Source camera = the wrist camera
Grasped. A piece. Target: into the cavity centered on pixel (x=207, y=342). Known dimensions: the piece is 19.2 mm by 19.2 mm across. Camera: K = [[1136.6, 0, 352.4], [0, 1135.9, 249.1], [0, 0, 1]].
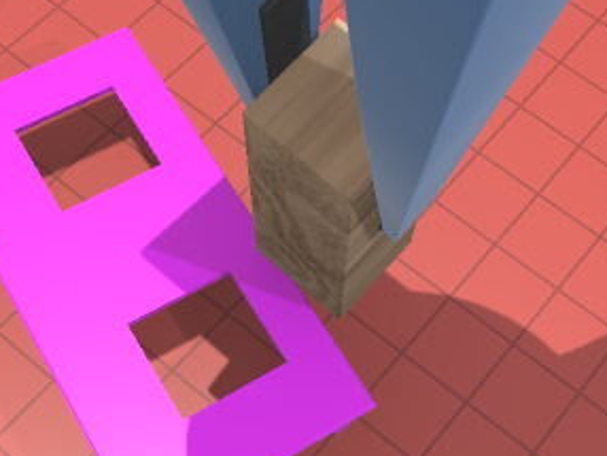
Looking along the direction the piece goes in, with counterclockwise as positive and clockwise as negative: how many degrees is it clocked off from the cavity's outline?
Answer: 17.4°
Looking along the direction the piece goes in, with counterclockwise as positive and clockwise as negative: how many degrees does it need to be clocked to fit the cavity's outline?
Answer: -17.4°
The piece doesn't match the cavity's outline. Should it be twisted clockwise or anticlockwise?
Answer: clockwise
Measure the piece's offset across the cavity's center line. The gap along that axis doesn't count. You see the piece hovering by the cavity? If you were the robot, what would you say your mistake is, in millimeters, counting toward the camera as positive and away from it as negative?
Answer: -17.2 mm
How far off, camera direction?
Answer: 17.2 mm too far from the camera.
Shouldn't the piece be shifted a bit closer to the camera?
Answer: Yes
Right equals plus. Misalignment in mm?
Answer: 22.0 mm
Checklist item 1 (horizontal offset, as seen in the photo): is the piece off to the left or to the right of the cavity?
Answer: Right
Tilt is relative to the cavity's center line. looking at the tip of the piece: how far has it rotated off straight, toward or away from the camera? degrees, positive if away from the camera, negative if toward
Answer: +6.9°
